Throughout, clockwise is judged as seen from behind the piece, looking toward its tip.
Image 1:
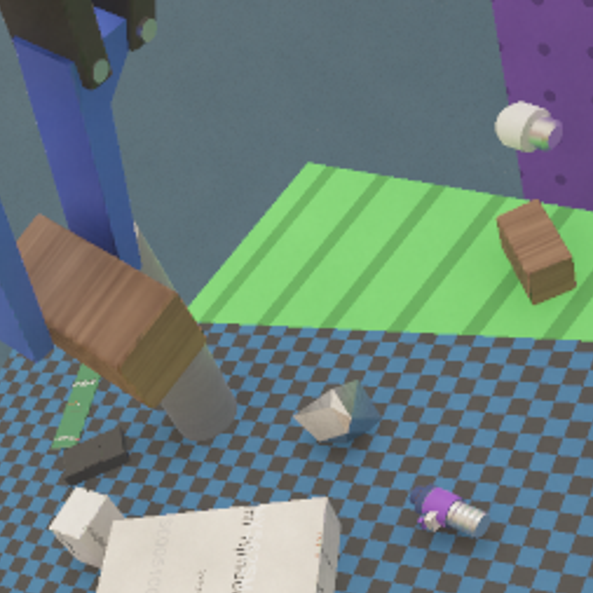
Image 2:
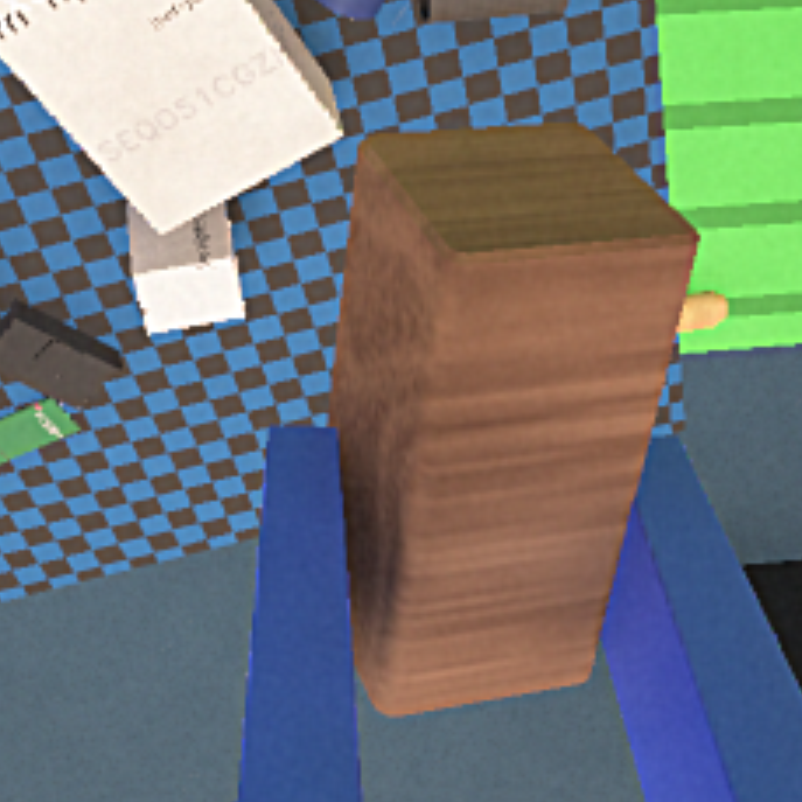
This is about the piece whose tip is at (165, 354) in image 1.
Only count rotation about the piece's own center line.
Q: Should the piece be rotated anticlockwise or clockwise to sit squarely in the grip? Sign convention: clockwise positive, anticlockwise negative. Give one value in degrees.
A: -17
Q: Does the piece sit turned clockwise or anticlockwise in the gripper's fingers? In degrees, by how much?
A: clockwise, 17 degrees
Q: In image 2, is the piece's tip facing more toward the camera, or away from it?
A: toward
